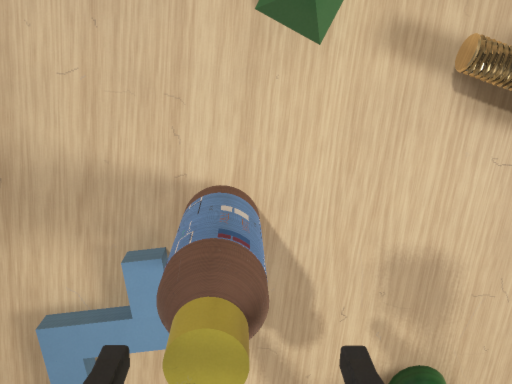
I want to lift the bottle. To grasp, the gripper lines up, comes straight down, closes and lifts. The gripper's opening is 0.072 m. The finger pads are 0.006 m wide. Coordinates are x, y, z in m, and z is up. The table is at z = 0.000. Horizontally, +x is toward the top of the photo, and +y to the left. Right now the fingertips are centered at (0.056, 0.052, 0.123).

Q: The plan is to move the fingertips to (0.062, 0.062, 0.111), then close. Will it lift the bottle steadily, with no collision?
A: Yes.

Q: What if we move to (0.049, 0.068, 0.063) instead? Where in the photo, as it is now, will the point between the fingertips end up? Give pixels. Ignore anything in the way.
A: (204, 290)

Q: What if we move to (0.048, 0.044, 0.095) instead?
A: (256, 331)

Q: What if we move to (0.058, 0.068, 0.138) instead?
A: (184, 380)

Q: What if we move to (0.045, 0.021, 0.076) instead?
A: (306, 310)

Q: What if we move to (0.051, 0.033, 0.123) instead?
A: (292, 367)

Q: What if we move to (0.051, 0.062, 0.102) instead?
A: (212, 332)

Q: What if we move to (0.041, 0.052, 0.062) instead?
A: (237, 303)
